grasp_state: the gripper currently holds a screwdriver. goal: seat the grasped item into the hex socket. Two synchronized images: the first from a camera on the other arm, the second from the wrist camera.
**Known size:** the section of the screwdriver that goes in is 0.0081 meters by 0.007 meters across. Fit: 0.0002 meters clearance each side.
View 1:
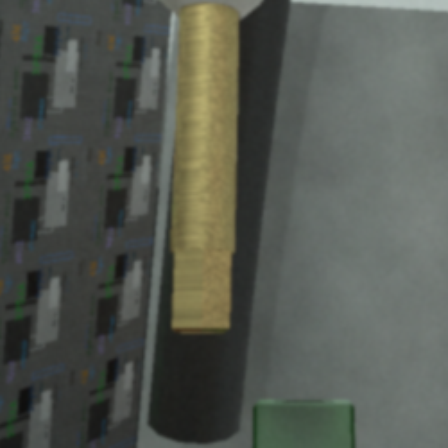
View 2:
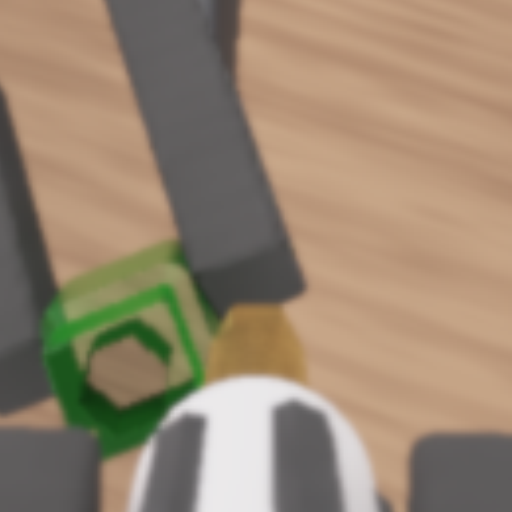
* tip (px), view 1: (200, 332)
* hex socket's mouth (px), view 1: (303, 401)
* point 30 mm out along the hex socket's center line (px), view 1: (303, 163)
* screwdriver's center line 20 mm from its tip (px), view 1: (204, 175)
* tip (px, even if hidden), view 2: (256, 346)
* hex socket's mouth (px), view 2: (123, 386)
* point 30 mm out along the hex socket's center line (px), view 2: (93, 482)
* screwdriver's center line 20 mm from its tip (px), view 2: (256, 403)
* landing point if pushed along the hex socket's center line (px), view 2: (257, 326)
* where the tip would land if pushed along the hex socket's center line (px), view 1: (198, 401)
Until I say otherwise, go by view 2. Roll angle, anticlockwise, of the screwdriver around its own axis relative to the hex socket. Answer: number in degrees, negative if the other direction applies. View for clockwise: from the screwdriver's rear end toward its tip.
-22
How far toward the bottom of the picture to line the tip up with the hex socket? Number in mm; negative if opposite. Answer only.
5.1
